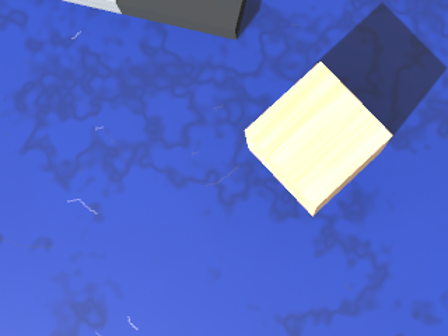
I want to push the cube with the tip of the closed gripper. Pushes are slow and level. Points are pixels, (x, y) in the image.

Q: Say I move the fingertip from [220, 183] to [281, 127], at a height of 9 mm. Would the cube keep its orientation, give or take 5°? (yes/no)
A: no
